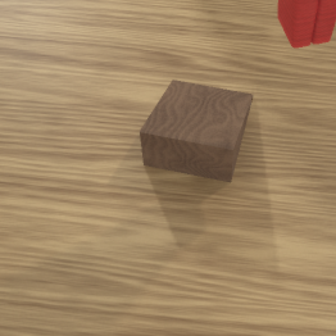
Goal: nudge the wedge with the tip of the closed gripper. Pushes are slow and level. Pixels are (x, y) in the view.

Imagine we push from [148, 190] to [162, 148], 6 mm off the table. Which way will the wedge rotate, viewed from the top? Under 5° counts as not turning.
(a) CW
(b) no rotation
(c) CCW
a
